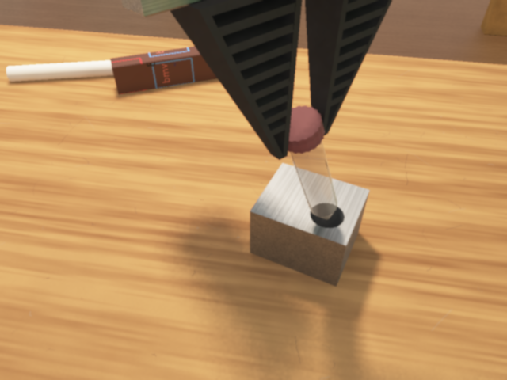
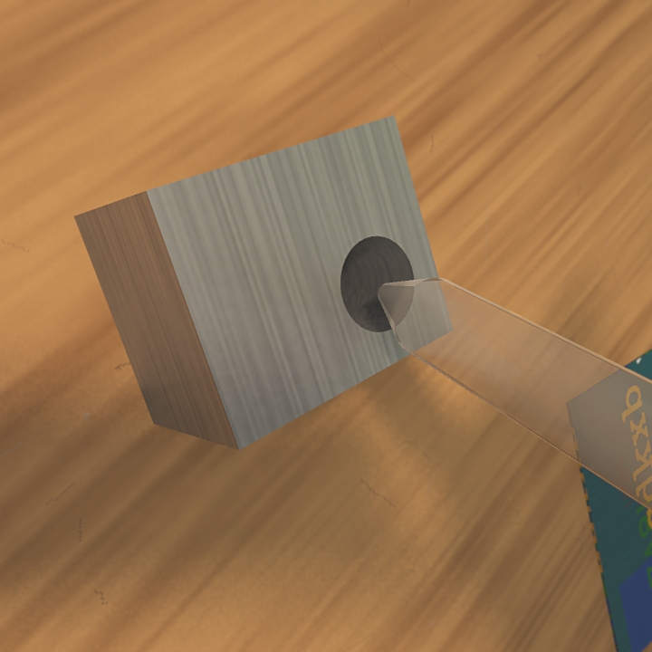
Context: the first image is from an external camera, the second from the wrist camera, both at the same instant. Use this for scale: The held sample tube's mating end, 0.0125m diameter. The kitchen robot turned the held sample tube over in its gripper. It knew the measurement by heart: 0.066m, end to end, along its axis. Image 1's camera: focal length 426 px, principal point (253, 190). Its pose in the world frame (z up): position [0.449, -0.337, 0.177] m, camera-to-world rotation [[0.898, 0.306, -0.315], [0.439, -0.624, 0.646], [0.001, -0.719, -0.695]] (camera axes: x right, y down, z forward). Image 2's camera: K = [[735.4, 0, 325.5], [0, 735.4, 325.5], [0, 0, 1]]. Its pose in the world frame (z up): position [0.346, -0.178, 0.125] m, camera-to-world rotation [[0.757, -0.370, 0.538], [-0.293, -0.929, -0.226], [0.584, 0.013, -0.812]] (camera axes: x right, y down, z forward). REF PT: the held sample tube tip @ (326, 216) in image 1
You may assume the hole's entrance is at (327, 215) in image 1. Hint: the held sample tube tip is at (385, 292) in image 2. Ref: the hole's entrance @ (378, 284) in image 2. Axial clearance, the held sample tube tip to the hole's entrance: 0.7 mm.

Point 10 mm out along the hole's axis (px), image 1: (329, 200)
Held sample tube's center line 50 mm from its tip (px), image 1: (307, 151)
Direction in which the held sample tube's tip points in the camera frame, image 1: [0.28, 0.53, 0.80]
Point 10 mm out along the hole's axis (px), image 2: (420, 282)
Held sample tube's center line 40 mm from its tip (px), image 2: (573, 399)
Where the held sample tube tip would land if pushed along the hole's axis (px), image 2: (382, 292)
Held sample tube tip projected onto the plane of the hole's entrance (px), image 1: (326, 217)

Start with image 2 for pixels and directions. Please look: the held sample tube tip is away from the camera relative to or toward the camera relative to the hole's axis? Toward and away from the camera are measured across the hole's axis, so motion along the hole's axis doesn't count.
Away

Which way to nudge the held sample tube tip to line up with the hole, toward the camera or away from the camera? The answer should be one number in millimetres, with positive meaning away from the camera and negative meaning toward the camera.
-0.8

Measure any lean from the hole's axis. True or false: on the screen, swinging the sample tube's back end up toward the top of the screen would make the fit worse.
False

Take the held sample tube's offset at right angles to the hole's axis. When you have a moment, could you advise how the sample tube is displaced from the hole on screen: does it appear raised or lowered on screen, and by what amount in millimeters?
Lowered, 1.3 mm

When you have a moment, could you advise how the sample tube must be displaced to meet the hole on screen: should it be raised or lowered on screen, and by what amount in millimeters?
Raised, 1.3 mm

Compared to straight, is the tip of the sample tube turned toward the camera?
No

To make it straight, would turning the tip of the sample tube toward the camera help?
Yes
